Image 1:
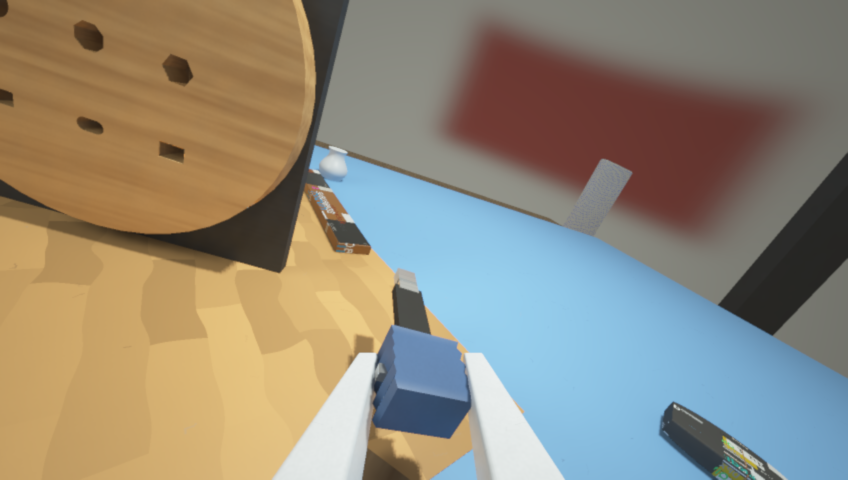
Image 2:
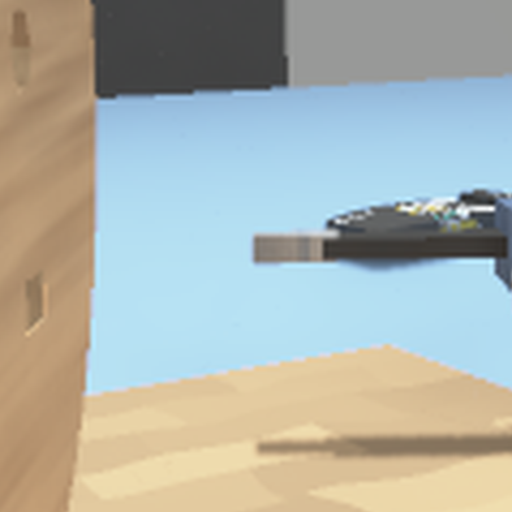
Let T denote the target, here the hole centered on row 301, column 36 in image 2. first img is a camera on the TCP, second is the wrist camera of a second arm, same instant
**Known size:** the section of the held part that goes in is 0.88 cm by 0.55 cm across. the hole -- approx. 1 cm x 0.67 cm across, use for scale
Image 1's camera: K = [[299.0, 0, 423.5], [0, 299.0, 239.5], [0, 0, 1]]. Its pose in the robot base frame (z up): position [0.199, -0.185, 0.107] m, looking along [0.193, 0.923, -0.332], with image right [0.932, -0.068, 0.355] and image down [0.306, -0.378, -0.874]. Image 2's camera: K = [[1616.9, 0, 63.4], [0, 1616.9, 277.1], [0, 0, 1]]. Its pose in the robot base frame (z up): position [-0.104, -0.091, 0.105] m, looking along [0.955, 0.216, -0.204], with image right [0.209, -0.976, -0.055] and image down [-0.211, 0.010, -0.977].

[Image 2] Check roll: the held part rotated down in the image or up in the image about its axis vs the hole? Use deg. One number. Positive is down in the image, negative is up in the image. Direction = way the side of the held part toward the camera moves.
-3
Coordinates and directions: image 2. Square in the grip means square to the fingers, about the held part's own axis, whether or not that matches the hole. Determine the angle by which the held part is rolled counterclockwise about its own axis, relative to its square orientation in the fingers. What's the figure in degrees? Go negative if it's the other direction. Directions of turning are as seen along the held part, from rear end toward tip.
-24
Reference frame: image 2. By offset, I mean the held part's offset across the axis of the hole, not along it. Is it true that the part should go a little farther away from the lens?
No
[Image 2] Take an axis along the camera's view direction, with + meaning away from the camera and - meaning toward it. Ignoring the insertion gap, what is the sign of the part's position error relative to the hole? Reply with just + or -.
+
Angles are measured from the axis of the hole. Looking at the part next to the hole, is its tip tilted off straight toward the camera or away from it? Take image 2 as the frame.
Its tip is tilted off toward the camera.
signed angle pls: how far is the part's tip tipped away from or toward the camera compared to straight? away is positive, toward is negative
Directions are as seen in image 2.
-5°
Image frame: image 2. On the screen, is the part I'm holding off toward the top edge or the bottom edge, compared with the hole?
top
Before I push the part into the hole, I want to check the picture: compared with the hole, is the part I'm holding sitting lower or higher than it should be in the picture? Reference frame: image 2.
higher
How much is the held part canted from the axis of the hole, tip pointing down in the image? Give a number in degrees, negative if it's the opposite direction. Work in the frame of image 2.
0
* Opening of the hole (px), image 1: (171, 152)
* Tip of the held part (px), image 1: (404, 274)
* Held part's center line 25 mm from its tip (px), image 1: (408, 306)
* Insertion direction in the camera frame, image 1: [-0.07, -0.38, 0.92]
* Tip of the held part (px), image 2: (252, 247)
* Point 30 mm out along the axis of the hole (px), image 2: (253, 299)
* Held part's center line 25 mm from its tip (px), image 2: (376, 245)
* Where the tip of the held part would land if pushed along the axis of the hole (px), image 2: (165, 249)
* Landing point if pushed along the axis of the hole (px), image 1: (403, 258)
